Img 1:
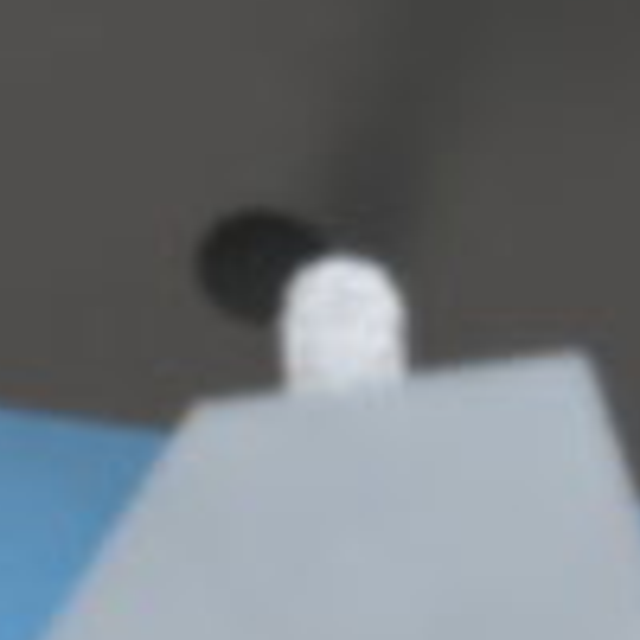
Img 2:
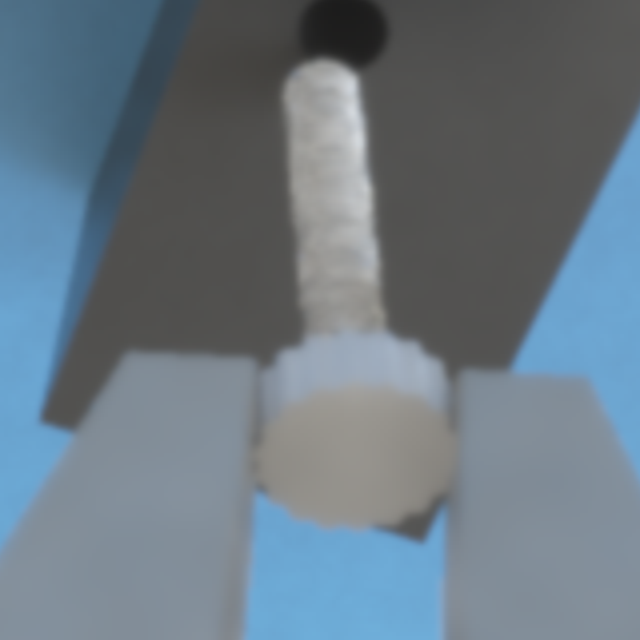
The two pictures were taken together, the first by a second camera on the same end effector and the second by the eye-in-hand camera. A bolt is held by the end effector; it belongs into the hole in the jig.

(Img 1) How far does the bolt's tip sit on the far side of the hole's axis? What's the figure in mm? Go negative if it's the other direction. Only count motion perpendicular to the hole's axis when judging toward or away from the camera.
0.0

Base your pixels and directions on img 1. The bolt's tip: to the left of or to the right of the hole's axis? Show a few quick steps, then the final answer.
Tip at (342, 308), hole at (264, 268)
Gap along the axis ≈ 1.6 mm
Pushed straight in, it lands at (346, 283)
Its miss has a component of 82.9 px right
Scale that way ≈ 28.48 px/mm
Offset = 82.9 / 28.48 = 2.9 mm
Final answer: right

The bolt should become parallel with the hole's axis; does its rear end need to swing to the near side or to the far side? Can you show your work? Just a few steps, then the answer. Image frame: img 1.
If it were straight, the bolt would be seen about 34° from end-on
It's seen about 26° from end-on
Its rear end leans 34 - 26 = 8° to the near side, so its tip points to the far side
Final answer: far side

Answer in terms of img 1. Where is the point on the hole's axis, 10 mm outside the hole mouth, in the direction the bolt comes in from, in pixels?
(233, 432)

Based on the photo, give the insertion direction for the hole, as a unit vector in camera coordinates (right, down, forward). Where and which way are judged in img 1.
[0.08, -0.59, 0.80]

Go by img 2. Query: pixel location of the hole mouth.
(343, 31)

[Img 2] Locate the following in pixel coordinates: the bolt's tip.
(321, 89)

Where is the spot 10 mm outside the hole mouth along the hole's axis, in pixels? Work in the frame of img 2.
(336, 121)

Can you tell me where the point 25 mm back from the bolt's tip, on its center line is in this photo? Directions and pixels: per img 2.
(351, 404)

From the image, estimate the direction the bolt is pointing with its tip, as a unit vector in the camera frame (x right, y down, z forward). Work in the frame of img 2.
[-0.06, -0.67, 0.74]

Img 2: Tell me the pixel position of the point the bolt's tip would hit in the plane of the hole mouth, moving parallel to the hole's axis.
(322, 75)

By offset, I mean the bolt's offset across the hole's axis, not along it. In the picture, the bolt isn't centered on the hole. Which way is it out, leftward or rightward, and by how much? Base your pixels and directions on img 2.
Leftward, 0.9 mm

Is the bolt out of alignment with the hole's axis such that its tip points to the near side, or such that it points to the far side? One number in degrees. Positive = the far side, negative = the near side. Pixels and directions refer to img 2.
-8

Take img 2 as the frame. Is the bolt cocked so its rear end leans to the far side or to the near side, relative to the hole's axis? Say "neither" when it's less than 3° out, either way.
far side

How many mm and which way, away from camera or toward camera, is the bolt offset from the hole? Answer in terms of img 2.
2.8 mm away from the camera.

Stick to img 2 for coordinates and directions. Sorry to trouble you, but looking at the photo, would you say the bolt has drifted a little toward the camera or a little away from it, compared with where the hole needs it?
away
